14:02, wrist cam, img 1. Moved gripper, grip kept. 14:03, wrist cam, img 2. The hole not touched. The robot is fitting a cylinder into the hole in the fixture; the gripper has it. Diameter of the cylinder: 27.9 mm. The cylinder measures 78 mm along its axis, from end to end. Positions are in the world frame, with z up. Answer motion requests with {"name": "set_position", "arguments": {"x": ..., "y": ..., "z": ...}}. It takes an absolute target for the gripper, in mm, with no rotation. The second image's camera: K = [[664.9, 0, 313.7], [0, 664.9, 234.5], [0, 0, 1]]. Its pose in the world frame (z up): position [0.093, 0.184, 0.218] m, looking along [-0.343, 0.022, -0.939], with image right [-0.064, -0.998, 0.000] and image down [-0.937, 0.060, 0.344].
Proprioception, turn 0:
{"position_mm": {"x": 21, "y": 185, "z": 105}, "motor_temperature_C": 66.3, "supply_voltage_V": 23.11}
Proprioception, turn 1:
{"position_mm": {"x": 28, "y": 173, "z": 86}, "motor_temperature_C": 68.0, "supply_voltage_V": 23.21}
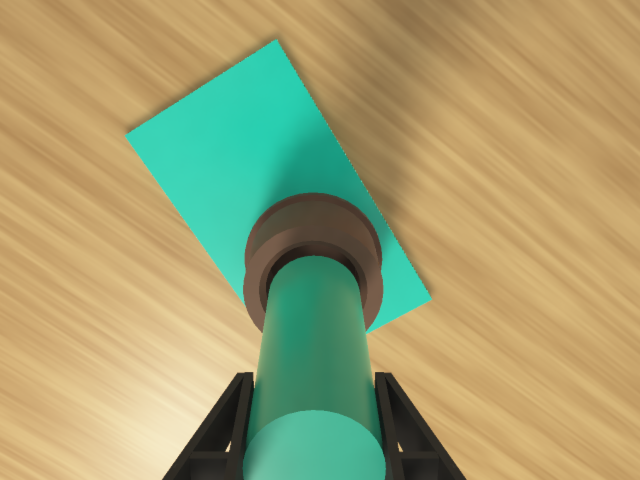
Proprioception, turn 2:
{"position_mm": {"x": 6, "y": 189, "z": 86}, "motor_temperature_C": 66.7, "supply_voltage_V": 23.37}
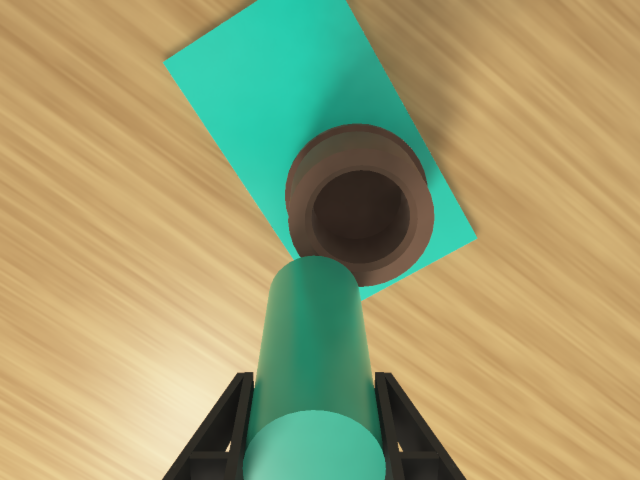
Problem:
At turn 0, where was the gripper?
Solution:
{"x": 21, "y": 185, "z": 105}
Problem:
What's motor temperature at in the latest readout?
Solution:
66.7 C
